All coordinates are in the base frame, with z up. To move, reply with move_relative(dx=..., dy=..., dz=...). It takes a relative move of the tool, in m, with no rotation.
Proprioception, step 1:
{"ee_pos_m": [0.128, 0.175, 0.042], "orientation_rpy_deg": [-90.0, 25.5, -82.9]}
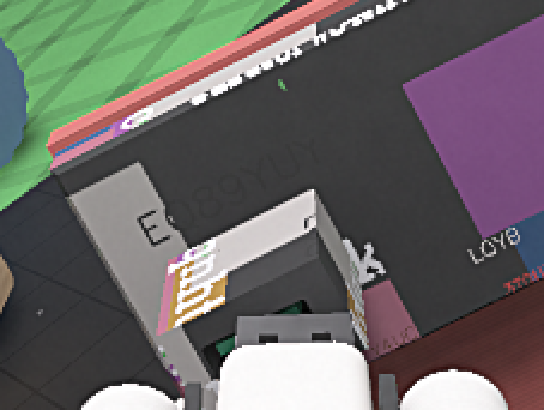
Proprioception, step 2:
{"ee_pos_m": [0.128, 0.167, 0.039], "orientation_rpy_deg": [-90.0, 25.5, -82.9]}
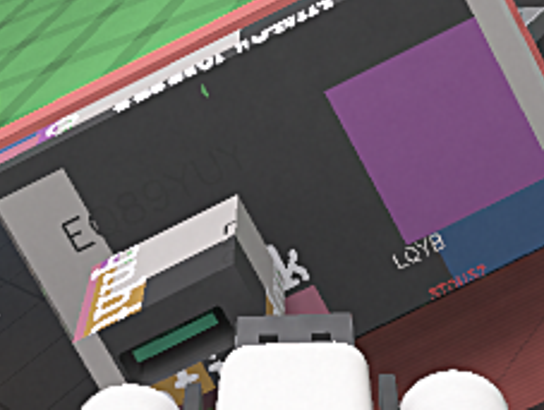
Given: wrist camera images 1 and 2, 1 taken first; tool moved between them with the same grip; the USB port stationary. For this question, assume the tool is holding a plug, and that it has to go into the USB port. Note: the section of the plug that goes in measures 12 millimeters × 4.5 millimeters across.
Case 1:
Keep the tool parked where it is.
move_relative(dx=0.000, dy=0.000, dz=0.000)
